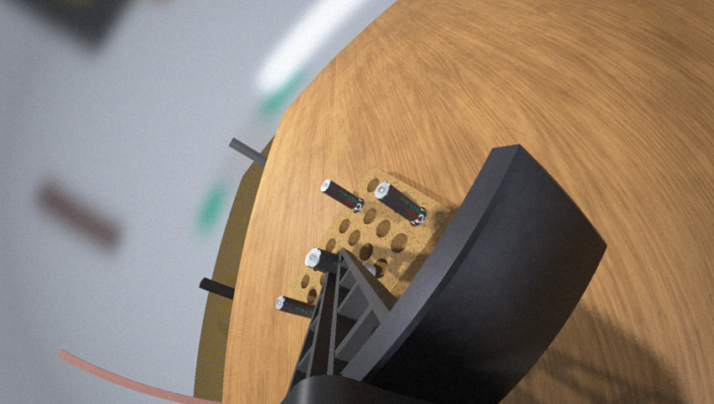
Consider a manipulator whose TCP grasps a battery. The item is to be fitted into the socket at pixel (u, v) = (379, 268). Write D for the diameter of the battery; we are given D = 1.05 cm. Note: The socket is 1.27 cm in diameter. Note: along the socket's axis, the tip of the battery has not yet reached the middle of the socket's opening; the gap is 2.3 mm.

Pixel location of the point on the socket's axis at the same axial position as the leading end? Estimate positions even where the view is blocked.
x=377, y=267
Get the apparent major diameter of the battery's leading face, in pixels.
16 px
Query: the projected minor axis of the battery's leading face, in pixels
13 px
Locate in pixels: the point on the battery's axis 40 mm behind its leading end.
x=319, y=259
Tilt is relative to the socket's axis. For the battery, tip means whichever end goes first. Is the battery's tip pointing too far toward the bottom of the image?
No
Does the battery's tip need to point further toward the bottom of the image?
Yes
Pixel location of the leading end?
x=369, y=272
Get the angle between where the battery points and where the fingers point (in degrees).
54°
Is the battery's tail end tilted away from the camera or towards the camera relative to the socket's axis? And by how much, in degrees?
towards, 7°
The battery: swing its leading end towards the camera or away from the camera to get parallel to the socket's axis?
towards
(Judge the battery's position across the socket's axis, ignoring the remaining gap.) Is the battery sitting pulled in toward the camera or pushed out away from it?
Pushed out away from the camera, 4.7 mm.
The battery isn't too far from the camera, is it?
Yes, it is.
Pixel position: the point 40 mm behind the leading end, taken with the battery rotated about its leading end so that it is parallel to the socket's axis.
x=316, y=250
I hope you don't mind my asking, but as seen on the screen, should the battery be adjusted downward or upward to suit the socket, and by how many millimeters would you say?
Upward, 4.9 mm
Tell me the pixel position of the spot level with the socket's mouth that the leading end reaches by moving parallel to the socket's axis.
x=371, y=273
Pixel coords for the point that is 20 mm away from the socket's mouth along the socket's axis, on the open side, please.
x=356, y=258
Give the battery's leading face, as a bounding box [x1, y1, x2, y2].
[362, 264, 375, 280]
